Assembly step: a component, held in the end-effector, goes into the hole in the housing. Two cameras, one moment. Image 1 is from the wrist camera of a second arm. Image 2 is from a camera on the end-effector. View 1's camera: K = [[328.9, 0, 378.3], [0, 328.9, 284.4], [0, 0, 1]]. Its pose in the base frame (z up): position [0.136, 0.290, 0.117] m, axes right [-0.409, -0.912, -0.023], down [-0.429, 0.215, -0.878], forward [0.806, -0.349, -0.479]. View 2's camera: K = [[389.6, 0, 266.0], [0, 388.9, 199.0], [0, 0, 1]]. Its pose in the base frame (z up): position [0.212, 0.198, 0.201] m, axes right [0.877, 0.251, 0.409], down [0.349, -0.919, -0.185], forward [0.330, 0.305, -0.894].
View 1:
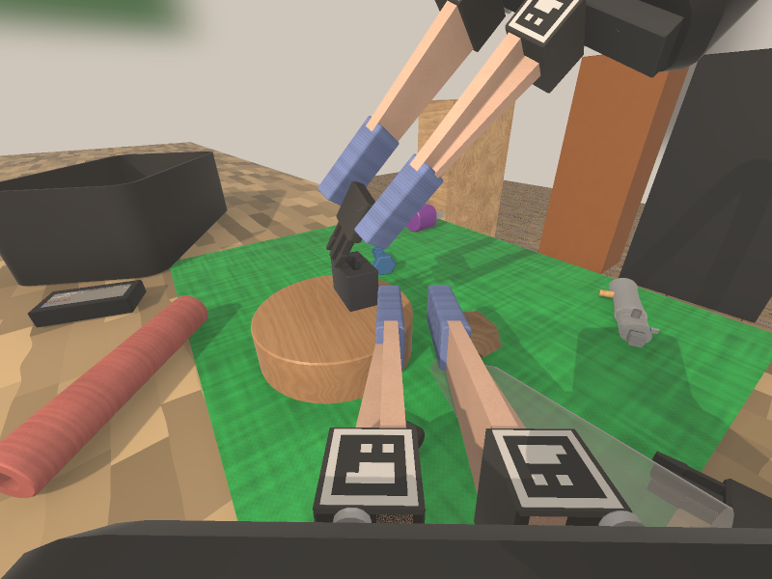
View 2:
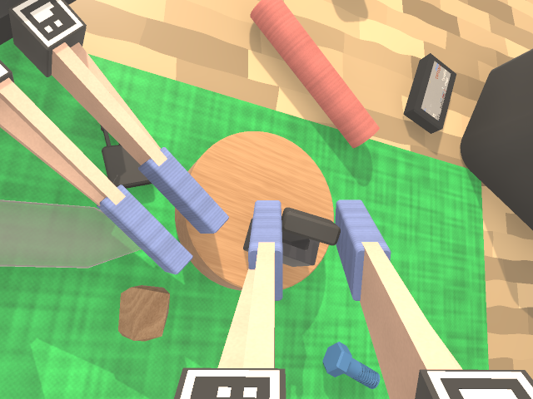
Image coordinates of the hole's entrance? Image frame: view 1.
(353, 262)
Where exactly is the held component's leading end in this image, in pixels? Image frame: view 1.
(333, 257)
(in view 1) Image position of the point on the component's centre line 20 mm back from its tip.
(349, 226)
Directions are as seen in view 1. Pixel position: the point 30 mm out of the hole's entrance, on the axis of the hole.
(349, 206)
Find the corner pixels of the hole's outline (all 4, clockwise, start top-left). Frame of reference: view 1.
(342, 257), (352, 255), (364, 268), (353, 270)
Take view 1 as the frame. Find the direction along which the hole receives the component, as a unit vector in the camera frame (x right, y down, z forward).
[0.02, 0.88, 0.48]
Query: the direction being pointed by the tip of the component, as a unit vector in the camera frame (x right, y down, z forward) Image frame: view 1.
[-0.45, 0.70, 0.55]
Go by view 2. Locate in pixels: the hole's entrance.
(292, 238)
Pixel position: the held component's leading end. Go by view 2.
(303, 217)
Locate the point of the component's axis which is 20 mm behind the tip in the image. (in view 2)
(307, 222)
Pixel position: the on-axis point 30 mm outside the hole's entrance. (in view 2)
(328, 231)
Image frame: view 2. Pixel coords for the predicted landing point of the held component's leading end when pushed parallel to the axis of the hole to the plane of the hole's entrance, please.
(298, 218)
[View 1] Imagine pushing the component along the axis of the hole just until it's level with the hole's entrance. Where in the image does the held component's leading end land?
(334, 265)
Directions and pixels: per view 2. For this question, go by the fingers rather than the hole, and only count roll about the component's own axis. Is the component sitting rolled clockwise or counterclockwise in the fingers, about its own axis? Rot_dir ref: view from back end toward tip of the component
clockwise
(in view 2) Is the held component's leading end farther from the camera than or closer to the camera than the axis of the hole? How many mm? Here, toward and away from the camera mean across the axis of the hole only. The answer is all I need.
6.0 mm farther
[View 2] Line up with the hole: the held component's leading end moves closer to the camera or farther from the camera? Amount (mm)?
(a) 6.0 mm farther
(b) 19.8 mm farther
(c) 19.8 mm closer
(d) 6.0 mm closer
d
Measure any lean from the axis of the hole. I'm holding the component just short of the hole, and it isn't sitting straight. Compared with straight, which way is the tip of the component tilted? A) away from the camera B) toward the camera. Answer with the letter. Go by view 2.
A
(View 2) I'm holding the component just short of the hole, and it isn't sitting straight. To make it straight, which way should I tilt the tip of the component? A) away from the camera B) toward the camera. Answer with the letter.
B
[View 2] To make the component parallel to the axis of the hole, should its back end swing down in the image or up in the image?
up
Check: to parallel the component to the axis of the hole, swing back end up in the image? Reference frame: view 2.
yes
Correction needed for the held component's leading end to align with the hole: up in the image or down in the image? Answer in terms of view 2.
down
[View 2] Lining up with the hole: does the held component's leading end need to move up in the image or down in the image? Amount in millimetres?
8.3 mm down
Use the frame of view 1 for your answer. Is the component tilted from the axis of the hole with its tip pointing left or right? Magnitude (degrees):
26.6° left
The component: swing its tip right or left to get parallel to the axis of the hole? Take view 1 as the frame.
right
